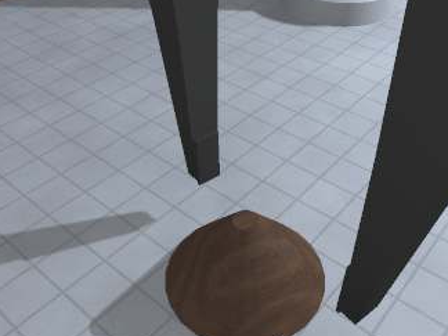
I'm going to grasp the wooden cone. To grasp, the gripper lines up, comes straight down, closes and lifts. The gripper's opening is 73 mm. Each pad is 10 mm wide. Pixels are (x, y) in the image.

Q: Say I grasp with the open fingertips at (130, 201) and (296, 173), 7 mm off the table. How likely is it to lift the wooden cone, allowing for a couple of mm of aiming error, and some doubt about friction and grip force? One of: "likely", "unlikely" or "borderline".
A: unlikely
